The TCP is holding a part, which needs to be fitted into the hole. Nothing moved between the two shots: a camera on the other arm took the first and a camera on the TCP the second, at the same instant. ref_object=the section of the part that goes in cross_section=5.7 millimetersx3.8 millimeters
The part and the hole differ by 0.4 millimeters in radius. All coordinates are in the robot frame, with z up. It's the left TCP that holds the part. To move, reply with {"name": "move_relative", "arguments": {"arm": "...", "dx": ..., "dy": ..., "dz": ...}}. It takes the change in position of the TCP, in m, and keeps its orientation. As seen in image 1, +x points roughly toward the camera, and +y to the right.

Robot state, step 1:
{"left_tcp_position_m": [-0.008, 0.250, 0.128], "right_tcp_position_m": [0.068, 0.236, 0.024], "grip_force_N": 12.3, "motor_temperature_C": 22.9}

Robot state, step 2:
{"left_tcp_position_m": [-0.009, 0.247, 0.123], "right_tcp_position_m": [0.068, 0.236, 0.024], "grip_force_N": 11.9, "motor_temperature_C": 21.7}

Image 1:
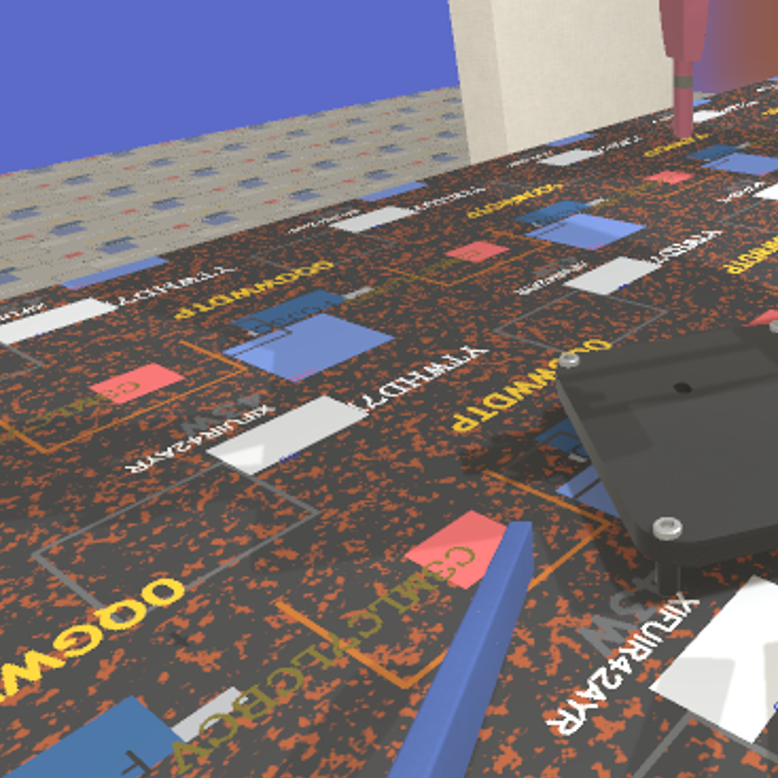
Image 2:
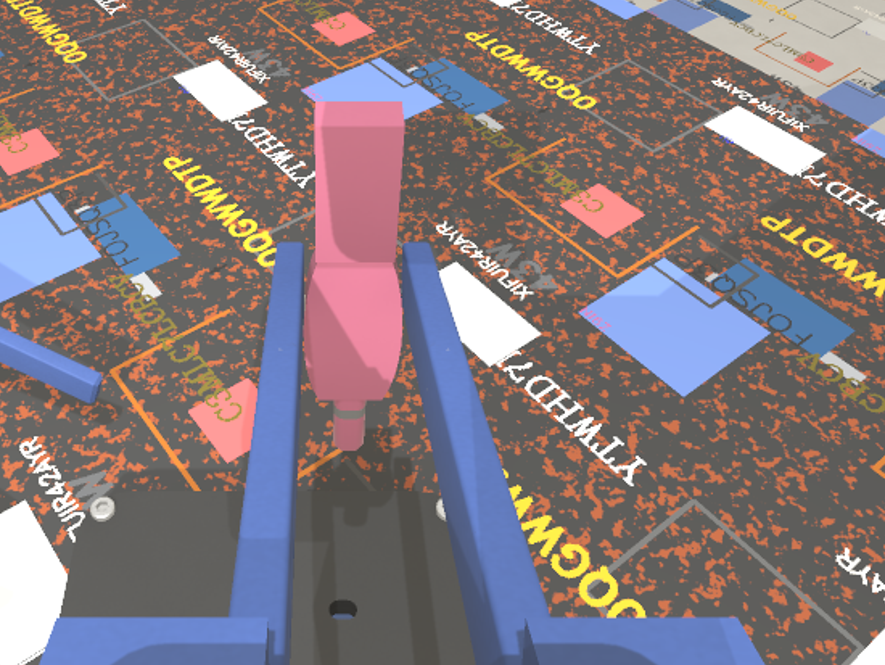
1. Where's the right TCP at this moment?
[0.068, 0.236, 0.024]
